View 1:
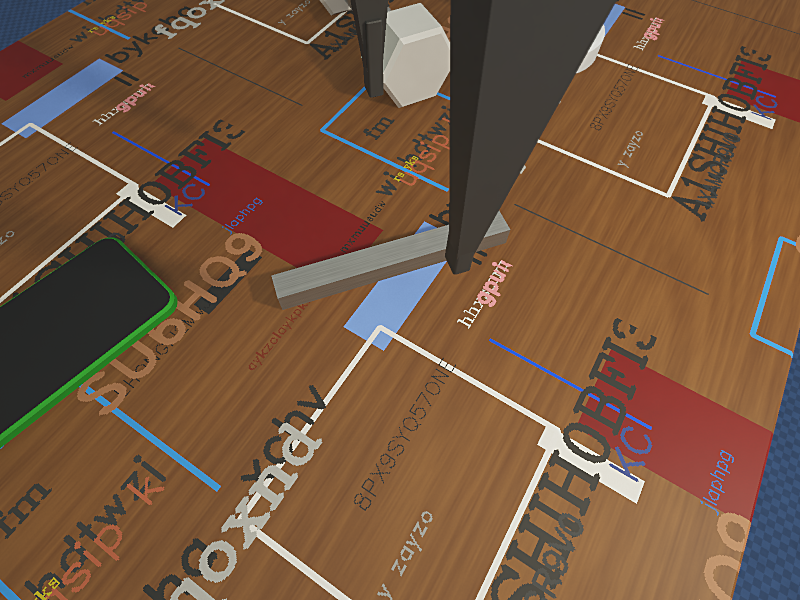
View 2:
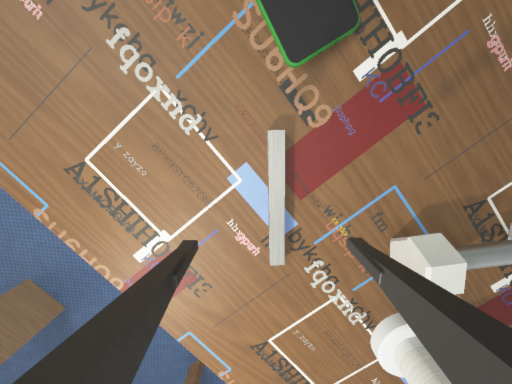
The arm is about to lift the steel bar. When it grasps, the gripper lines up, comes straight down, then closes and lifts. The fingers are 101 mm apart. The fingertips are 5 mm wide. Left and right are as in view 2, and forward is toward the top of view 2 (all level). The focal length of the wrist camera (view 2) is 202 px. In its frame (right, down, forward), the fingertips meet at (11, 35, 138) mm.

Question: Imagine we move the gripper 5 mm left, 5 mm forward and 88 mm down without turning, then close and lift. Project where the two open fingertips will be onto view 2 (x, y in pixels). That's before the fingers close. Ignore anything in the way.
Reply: (216, 201) and (307, 200)

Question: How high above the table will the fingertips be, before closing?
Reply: 8 mm

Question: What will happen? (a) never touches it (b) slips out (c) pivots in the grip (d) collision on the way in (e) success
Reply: e
